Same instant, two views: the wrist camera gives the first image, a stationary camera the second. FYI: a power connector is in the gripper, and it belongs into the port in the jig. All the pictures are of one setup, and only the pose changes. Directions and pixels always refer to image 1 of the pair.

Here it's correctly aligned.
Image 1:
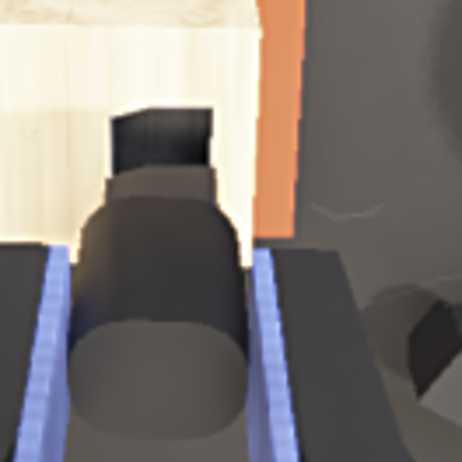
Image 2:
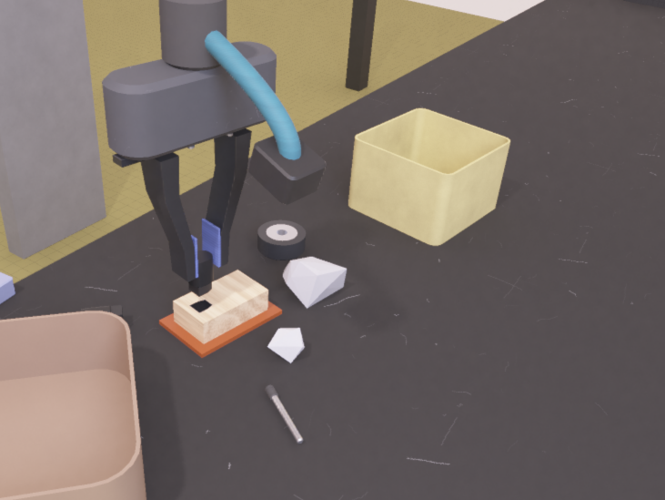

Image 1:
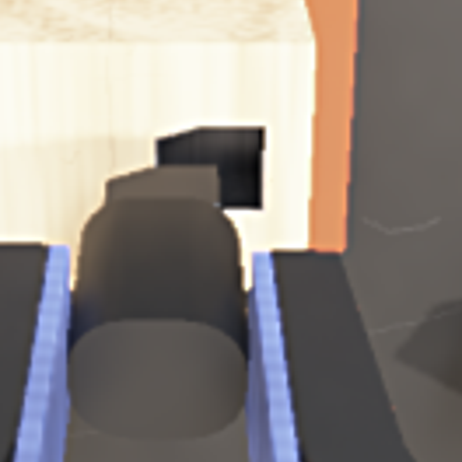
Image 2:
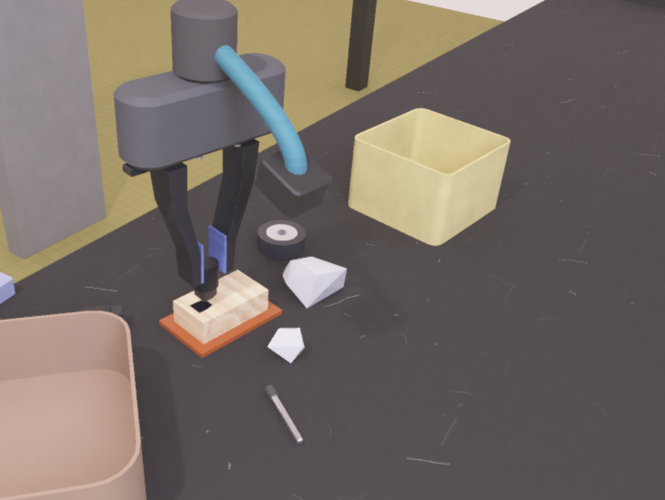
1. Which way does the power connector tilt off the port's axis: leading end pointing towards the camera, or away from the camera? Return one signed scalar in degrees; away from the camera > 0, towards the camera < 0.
1
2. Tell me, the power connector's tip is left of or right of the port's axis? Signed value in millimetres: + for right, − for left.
-6.7
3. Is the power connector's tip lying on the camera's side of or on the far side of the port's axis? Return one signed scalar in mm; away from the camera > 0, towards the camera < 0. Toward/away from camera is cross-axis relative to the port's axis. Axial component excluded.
2.0
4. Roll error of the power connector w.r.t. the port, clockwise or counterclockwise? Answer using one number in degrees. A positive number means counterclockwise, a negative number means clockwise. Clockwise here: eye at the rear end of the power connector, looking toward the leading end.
0

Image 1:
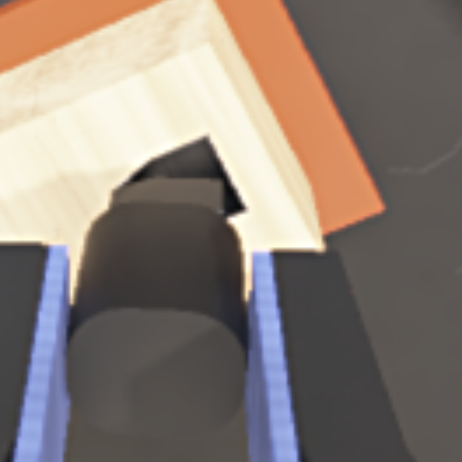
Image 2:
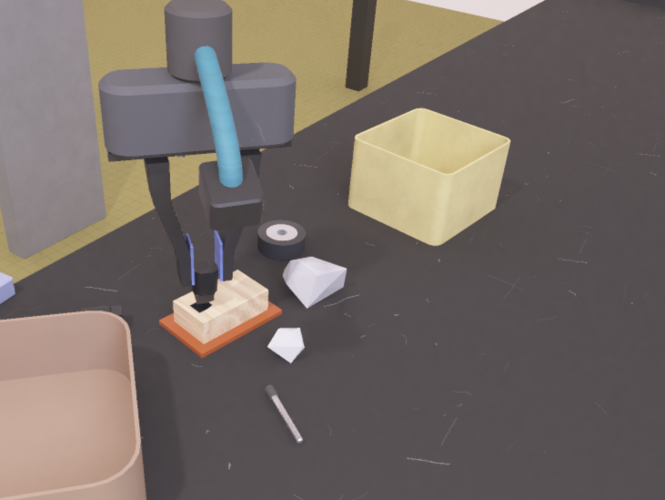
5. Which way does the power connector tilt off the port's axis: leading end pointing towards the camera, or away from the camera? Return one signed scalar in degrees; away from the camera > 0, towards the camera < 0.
5
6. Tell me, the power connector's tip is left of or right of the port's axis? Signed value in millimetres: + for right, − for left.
-2.0
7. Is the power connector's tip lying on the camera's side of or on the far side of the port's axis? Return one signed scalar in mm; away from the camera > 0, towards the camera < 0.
-0.7
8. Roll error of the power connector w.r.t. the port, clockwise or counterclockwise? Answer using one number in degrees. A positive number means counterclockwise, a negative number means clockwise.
-27

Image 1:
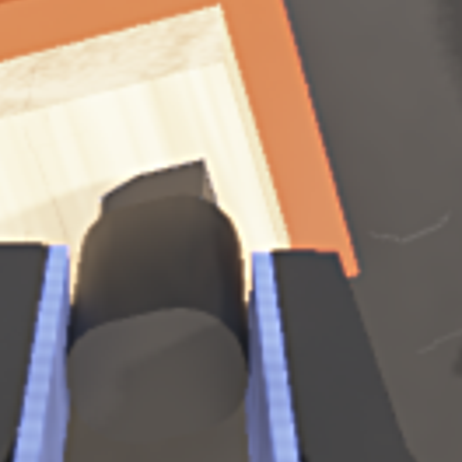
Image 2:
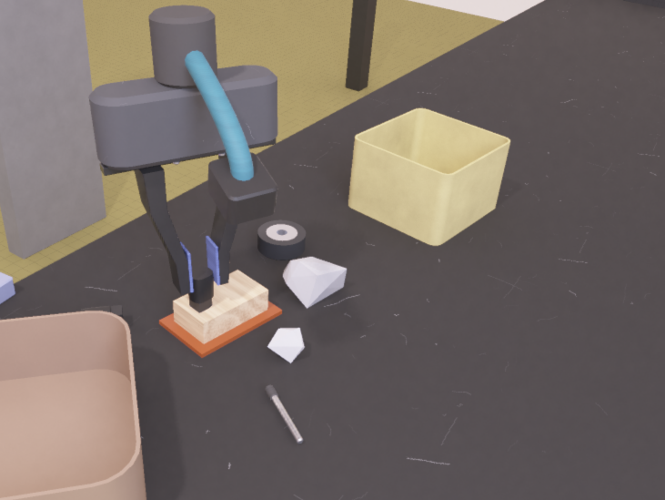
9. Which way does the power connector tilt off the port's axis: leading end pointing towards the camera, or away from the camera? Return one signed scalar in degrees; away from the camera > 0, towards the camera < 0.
0
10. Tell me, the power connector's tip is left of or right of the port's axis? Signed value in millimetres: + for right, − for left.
0.0
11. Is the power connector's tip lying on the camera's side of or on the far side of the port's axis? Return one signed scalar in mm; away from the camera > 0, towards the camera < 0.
0.0
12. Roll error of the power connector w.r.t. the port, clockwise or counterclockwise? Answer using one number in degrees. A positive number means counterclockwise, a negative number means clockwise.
0

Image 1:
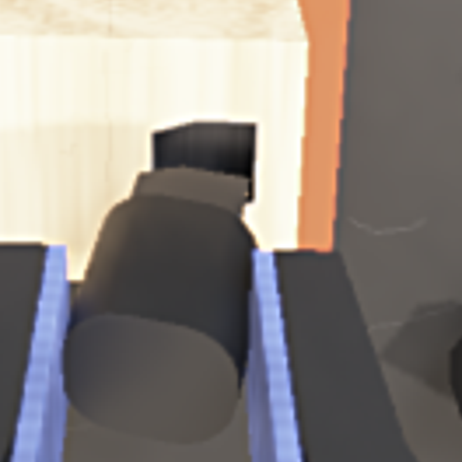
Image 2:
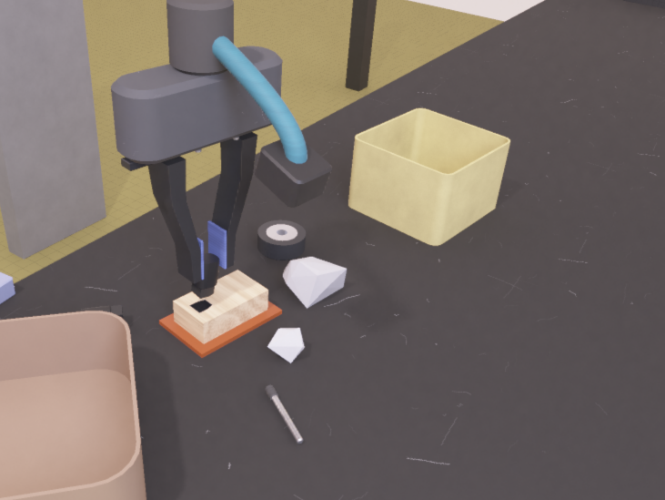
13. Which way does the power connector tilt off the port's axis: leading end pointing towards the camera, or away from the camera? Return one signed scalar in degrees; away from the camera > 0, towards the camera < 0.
1
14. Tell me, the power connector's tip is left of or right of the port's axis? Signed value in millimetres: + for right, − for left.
-2.3
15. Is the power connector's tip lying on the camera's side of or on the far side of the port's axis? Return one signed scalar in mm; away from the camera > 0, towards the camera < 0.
0.3
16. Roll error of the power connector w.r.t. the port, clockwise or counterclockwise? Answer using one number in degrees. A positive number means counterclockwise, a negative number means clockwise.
-5
